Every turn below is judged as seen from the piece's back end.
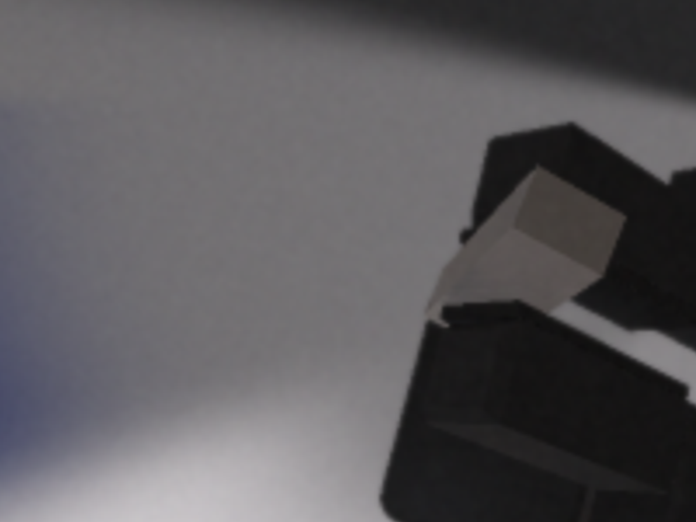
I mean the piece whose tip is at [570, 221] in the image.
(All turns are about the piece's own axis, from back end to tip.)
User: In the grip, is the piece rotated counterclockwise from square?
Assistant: Yes
